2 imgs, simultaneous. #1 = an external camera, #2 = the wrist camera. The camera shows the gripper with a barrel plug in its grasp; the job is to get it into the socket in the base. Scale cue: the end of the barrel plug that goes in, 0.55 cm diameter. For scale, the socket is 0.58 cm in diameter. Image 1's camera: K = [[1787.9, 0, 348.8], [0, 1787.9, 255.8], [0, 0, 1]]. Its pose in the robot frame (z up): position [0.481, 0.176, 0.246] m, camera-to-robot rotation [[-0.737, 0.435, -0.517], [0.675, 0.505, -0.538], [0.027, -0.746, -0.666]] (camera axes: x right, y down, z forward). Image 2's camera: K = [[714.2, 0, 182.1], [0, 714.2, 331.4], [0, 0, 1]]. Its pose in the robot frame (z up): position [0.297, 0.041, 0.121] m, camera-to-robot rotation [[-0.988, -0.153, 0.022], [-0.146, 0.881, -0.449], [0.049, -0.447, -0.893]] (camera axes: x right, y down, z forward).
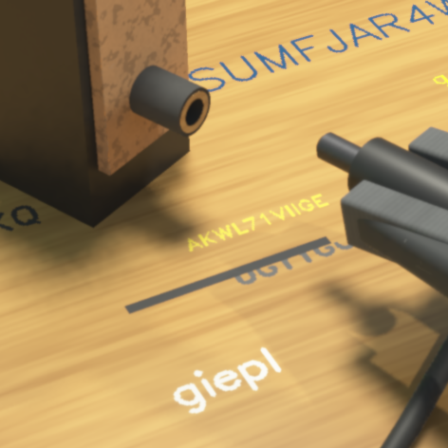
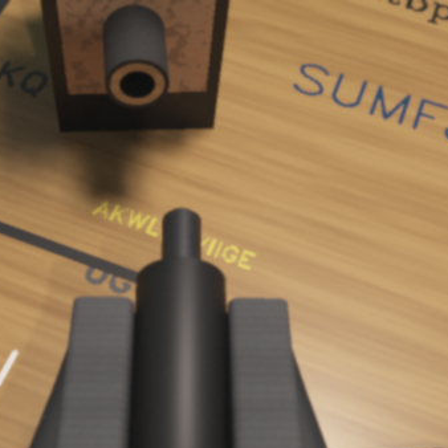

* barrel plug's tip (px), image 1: (322, 144)
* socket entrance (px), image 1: (194, 112)
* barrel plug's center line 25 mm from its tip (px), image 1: (428, 197)
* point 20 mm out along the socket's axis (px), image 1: (277, 150)
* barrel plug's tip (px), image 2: (181, 216)
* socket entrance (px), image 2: (137, 84)
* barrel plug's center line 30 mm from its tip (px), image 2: (179, 415)
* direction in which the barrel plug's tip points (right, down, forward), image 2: [0.01, -0.88, 0.48]
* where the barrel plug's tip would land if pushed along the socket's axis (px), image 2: (169, 76)
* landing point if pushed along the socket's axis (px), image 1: (210, 92)

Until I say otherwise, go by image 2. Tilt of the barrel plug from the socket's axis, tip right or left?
right

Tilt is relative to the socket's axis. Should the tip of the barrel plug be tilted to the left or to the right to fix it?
The tip should be tilted to the left.

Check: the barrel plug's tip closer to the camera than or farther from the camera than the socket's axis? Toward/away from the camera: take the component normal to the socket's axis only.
closer

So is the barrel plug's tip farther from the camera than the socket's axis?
no

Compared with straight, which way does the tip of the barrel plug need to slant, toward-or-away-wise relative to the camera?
Toward the camera

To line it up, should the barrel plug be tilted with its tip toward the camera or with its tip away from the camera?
Tilt it 2° with its tip toward the camera.

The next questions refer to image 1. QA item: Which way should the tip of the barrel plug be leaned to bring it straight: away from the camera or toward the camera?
The tip should be leaned 5° toward the camera.
